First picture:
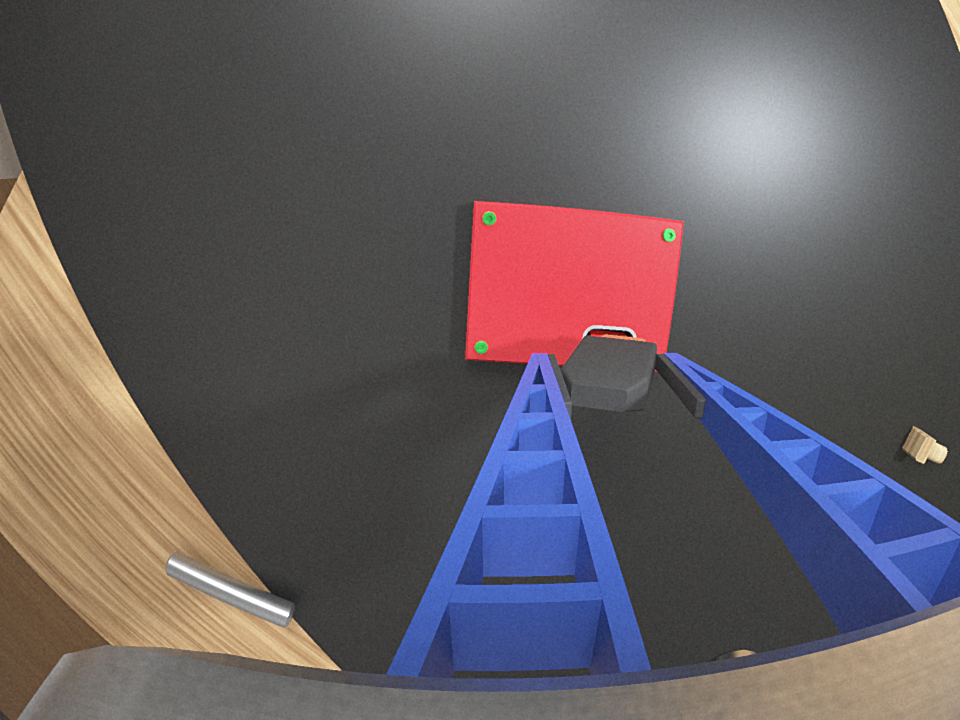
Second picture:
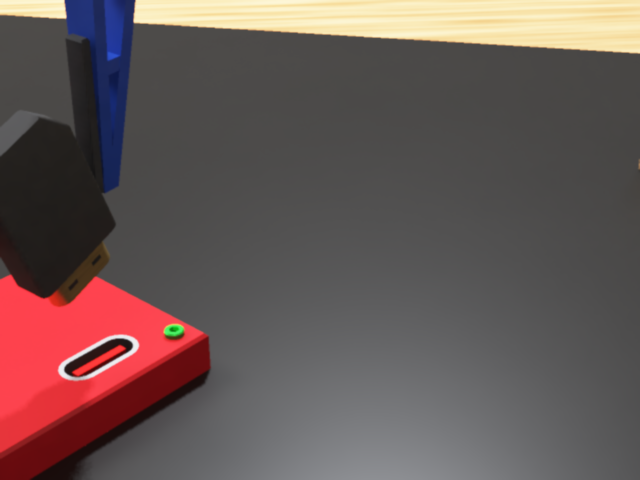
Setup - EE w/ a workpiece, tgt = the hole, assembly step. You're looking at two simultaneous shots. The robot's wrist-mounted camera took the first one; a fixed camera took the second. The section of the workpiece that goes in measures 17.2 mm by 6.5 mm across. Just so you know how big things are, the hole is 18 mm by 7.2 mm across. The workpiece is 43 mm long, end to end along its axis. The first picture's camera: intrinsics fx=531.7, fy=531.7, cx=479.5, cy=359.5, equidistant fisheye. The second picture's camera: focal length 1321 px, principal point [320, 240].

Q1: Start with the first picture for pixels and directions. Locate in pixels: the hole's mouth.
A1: [609, 338]

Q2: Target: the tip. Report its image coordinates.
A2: [622, 345]

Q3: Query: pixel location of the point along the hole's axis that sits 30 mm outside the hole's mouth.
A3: [630, 365]

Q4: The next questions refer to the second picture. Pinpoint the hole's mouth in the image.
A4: [99, 357]

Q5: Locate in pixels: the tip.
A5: [80, 278]

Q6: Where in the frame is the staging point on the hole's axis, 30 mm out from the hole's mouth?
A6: [85, 240]

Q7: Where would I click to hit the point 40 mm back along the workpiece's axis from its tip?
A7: [11, 149]

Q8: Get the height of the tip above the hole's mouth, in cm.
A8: 1.96 cm

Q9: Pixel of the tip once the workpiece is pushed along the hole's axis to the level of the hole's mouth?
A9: [89, 352]

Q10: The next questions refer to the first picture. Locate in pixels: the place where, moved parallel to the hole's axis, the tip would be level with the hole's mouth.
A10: [610, 330]

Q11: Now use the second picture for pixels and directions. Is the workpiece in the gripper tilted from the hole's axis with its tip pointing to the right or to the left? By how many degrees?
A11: Right, 14°

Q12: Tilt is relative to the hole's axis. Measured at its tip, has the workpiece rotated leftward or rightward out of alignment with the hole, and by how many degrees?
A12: Rightward, 14°

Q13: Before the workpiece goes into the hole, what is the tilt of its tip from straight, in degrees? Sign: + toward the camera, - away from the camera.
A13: -16°

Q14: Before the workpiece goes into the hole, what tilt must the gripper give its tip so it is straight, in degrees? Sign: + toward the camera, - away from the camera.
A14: +16°

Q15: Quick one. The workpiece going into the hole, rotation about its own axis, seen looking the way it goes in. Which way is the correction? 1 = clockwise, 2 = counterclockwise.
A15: 1

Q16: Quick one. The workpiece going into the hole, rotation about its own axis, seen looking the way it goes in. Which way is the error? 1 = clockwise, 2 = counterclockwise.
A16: 2

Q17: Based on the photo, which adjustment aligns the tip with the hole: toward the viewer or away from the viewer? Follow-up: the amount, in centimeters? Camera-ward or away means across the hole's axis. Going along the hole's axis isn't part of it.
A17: Toward, 0.24 cm

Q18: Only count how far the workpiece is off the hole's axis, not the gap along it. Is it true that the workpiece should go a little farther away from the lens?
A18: No
